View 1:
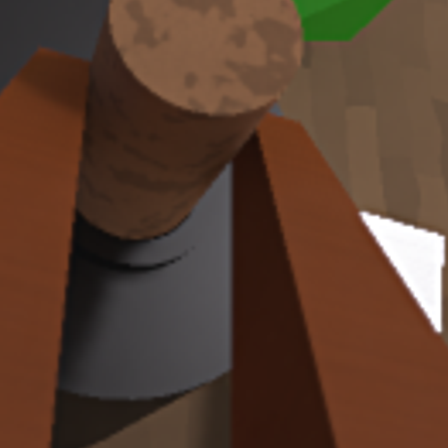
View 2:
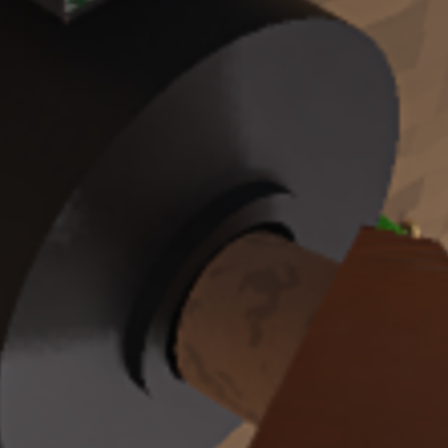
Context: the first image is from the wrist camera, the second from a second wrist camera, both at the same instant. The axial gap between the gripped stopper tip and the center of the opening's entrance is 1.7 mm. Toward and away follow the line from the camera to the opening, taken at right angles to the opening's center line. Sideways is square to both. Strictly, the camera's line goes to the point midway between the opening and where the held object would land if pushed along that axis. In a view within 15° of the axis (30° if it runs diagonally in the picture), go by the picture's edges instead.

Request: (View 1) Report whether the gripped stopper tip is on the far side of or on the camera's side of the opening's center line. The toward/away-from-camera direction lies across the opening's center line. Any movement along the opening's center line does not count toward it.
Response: Camera's side
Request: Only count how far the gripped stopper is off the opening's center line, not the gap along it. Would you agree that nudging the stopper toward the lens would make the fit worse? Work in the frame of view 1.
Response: Yes
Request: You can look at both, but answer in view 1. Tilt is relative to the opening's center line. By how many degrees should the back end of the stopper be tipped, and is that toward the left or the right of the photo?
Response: 8°, toward the right.
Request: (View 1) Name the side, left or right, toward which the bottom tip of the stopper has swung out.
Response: right
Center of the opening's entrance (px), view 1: (129,168)
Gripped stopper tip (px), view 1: (131,173)
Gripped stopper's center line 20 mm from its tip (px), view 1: (163,110)
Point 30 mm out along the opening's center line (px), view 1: (214,80)
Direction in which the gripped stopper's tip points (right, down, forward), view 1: [-0.29, 0.42, 0.86]
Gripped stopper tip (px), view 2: (235,312)
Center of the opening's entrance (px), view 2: (233,303)
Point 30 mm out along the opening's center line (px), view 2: (426,443)
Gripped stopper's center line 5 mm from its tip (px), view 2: (267,329)
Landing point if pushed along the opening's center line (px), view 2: (225,304)
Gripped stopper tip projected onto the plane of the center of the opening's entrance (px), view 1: (126,177)
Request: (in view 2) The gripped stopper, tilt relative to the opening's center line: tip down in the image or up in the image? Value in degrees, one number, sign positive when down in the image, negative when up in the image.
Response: 7
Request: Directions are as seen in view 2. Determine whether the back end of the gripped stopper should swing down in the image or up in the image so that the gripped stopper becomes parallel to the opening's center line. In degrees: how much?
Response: 7° down
